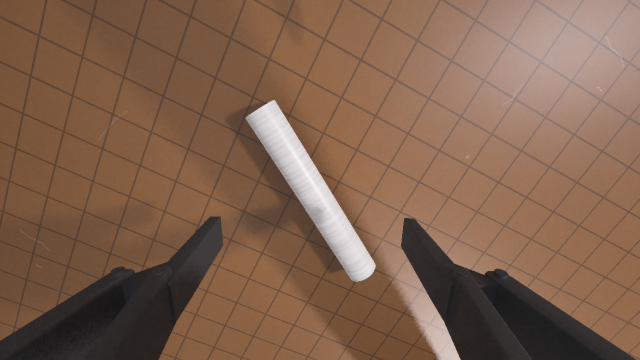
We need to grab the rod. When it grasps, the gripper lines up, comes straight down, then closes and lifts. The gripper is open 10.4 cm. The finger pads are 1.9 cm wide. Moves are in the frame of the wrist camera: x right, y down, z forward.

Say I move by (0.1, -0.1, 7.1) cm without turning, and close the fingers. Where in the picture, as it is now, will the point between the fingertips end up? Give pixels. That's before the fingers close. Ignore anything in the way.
(316, 215)

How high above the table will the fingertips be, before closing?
0.8 cm

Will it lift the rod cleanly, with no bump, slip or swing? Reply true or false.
true
